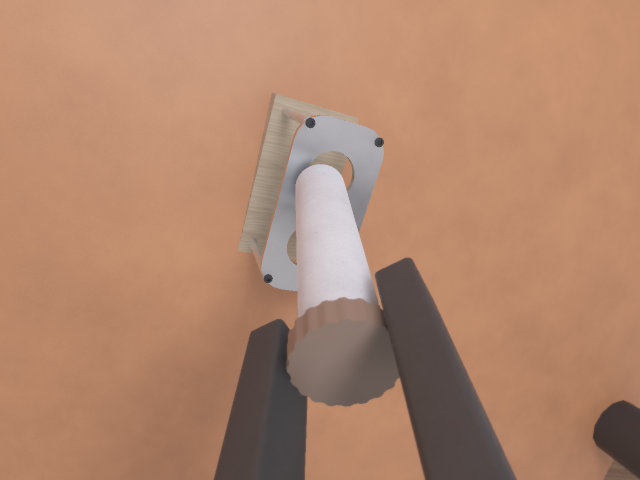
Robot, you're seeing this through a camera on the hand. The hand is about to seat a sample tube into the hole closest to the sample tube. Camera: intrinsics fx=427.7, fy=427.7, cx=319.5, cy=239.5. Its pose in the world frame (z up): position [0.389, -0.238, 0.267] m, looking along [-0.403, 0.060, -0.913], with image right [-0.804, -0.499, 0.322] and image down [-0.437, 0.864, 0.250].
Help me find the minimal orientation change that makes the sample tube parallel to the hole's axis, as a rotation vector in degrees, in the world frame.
[13, -7, 1]
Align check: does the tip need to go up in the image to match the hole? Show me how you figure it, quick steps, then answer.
Tip at (319, 187), hole at (330, 176)
Gap along the axis ≈ 4.1 mm
Pushed straight in, it lands at (317, 185)
Its miss has a component of 7.7 px down in the image
Scale that way ≈ 1.92 px/mm
Offset = 7.7 / 1.92 = 4.0 mm
Answer: yes
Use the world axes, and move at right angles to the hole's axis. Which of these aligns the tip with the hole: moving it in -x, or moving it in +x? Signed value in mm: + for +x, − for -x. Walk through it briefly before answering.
Move right ≈ 7.1 mm, along [-0.83, -0.56, 0.04]
Move down in the image ≈ -4.0 mm, along [-0.56, 0.82, -0.12]
x: 7.1 × -0.83 + -4.0 × -0.56 = -3.7 mm
Answer: -3.7
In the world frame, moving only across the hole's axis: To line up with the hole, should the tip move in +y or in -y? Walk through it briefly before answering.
Move right ≈ 7.1 mm, along [-0.83, -0.56, 0.04]
Move down in the image ≈ -4.0 mm, along [-0.56, 0.82, -0.12]
y: 7.1 × -0.56 + -4.0 × 0.82 = -7.3 mm
Answer: -y
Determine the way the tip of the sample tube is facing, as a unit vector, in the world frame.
[-0.09, -0.34, -0.94]
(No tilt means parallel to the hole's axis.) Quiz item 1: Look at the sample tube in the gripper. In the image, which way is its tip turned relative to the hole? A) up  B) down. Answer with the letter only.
A
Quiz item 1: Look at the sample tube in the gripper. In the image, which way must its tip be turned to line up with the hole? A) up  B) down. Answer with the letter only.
B
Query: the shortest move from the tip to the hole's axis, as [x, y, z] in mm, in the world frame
[-3.7, -7.2, 0.7]
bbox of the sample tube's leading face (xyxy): [297, 166, 341, 207]
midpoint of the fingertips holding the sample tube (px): (340, 317)
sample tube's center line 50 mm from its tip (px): (327, 235)
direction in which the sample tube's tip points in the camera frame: [-0.06, -0.49, 0.87]
